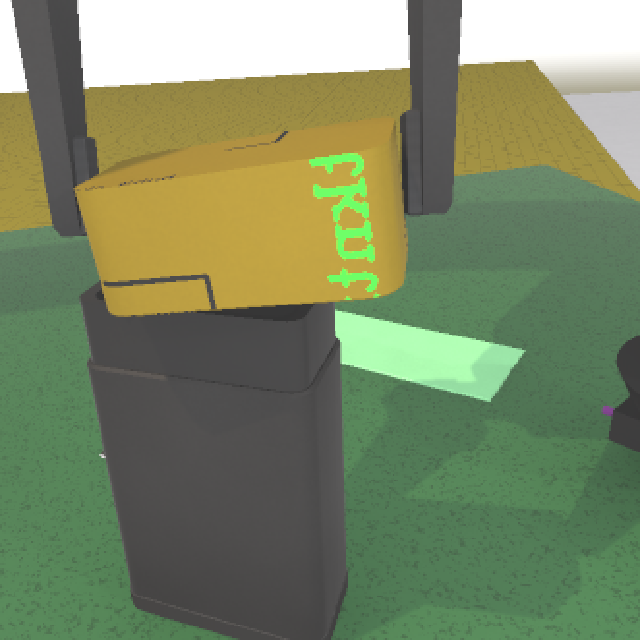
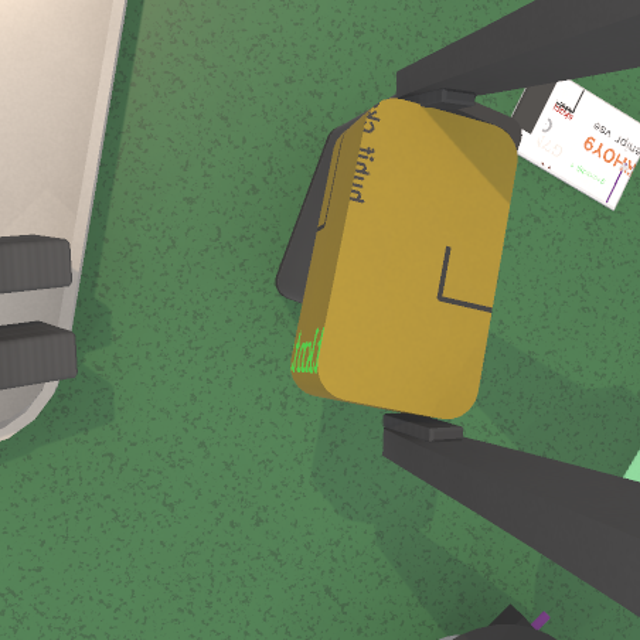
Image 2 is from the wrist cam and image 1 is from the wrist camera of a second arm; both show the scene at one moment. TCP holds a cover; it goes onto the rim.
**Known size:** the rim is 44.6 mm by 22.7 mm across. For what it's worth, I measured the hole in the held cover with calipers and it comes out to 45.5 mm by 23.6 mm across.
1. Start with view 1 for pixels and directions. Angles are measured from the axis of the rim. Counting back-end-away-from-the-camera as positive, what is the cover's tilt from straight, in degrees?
3 degrees
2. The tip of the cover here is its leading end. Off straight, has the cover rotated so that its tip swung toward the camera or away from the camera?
Toward the camera
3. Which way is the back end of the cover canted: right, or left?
It's canted left.
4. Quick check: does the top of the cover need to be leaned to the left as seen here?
No.
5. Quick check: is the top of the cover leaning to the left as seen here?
Yes.
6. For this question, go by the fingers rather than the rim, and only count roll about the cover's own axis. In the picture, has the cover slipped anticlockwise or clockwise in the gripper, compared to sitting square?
clockwise
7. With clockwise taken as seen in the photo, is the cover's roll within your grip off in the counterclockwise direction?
No
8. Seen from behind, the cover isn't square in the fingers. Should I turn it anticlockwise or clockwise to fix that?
anticlockwise
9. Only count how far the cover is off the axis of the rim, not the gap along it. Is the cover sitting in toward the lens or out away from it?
in
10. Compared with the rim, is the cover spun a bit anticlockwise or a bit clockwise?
anticlockwise
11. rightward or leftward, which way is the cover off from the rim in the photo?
rightward
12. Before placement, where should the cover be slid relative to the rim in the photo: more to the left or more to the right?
It should be slid more to the left.
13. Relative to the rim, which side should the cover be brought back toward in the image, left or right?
Left
